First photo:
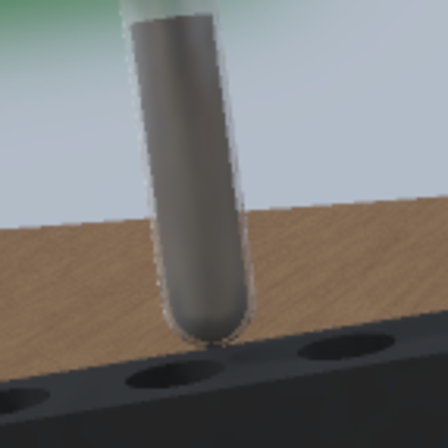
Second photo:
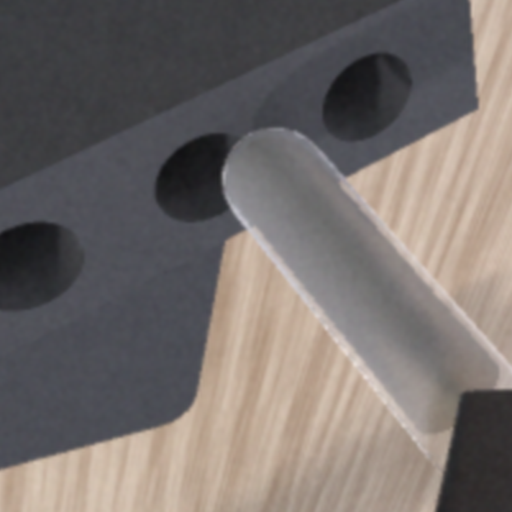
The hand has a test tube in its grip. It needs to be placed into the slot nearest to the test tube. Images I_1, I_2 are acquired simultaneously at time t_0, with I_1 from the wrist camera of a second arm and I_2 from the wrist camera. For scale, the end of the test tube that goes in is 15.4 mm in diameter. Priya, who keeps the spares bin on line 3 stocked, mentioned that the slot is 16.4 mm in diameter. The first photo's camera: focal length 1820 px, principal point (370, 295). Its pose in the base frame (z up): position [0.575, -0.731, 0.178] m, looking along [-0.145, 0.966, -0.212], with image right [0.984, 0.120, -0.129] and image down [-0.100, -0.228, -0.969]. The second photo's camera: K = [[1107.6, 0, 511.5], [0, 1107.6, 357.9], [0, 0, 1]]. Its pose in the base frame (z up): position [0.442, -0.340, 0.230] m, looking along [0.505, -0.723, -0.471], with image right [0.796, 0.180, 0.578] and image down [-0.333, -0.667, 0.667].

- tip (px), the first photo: (214, 345)
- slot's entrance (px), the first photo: (175, 374)
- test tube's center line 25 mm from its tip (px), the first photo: (194, 196)
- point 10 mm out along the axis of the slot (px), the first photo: (165, 315)
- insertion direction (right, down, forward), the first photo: [0.13, 0.97, 0.21]
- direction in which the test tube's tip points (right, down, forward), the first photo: [0.11, 0.97, 0.23]
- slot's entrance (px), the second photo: (206, 178)
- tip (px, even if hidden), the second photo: (251, 151)
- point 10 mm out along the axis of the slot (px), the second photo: (237, 219)
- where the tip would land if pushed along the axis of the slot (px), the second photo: (242, 140)
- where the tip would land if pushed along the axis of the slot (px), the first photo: (217, 362)

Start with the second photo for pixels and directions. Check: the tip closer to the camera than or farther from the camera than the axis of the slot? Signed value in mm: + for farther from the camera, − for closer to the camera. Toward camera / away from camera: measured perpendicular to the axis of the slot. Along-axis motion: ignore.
-2

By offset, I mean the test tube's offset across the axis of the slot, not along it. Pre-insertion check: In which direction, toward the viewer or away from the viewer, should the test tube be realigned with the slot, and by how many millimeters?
Away from the viewer, 2 mm

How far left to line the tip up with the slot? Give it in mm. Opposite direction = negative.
8

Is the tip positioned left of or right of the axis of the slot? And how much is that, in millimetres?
8 mm right

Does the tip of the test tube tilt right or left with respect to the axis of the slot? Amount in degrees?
1° left
